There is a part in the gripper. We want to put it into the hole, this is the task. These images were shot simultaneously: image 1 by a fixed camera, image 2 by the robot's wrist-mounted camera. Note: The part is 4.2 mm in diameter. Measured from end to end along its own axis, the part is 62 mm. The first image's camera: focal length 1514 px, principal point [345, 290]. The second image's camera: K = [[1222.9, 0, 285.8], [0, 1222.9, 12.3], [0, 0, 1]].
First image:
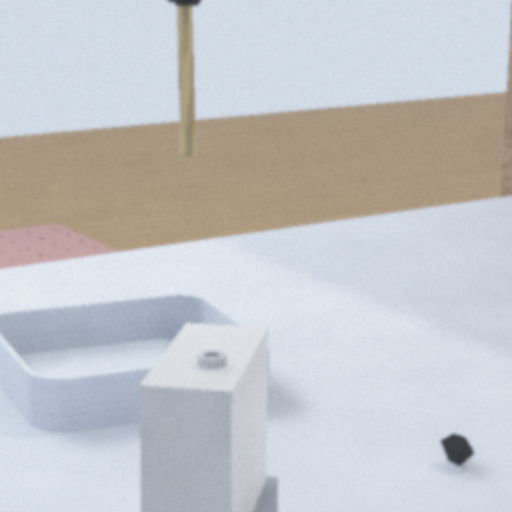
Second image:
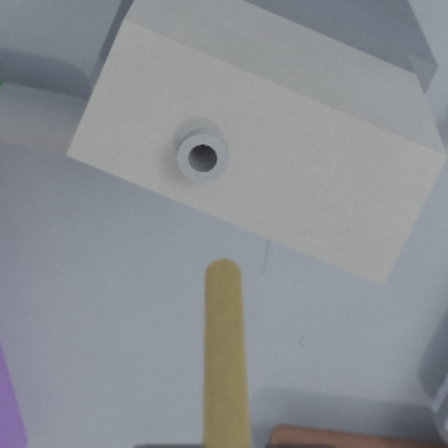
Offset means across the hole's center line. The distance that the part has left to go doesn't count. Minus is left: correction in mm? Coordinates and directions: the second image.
-5.1 mm

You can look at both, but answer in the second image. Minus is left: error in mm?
5.1 mm

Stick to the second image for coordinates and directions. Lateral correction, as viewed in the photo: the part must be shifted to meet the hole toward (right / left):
Left

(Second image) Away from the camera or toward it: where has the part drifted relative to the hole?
Toward it

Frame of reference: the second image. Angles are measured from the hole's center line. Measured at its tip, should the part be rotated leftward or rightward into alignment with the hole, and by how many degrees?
Rightward, 3.3°
